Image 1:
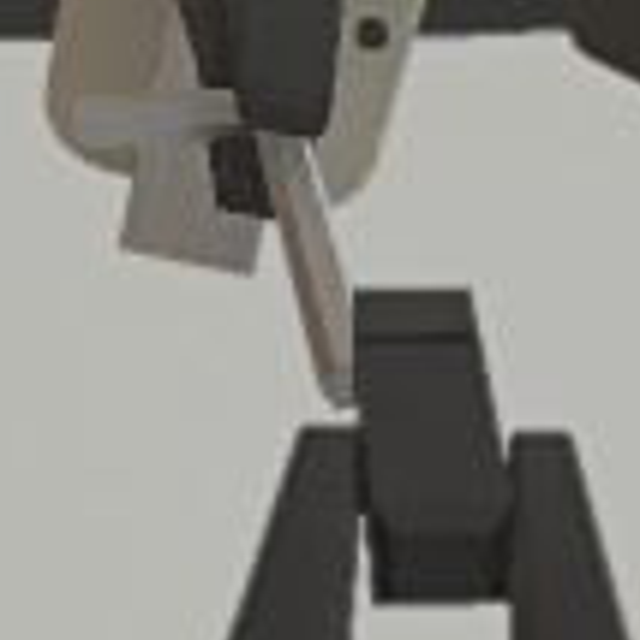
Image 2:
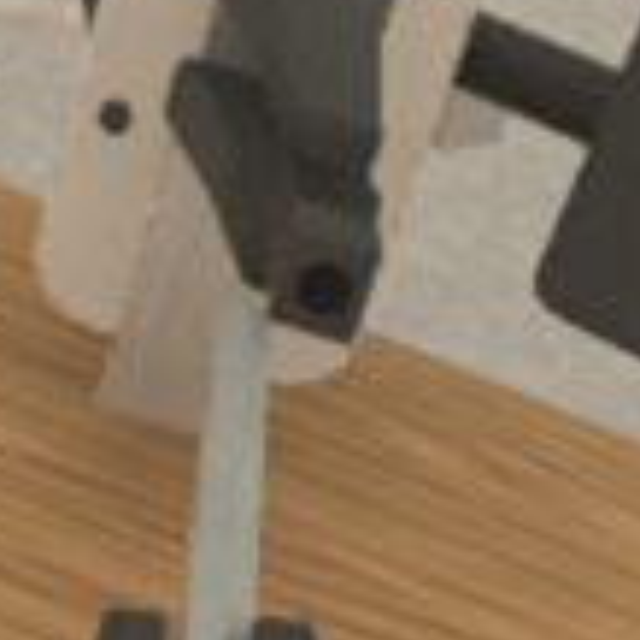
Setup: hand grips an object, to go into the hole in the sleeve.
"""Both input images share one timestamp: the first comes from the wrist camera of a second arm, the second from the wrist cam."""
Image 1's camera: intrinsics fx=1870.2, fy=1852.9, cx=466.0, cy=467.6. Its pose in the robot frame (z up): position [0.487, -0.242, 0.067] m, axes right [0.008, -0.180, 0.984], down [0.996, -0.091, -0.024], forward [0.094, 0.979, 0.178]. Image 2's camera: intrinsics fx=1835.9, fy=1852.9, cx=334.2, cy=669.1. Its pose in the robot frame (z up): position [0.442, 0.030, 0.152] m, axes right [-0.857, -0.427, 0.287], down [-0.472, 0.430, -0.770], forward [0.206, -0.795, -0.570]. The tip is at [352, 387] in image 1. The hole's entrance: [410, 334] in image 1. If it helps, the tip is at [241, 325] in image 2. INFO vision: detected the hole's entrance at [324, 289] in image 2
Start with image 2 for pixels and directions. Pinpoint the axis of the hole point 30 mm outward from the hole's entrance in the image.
[334, 444]
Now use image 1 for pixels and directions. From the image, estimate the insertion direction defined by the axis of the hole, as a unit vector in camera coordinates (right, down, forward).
[0.09, 0.53, -0.84]
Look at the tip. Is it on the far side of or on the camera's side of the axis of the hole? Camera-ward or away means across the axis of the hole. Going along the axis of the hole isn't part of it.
far side
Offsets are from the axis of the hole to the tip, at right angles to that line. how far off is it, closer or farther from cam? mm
farther, 5.6 mm
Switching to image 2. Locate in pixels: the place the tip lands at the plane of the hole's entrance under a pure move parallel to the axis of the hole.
[241, 311]
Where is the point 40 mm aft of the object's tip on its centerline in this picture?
[217, 608]
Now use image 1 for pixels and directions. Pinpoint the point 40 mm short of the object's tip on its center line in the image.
[292, 175]
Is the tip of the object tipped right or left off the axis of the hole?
right
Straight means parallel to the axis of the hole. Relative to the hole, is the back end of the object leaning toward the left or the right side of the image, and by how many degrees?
Toward the left side, 5.7 degrees
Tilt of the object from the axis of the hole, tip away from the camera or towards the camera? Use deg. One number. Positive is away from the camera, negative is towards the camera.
+0.8
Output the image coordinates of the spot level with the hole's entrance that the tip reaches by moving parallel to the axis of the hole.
[354, 406]
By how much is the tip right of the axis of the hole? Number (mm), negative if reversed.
-4.7
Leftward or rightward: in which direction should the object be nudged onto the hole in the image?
Rightward
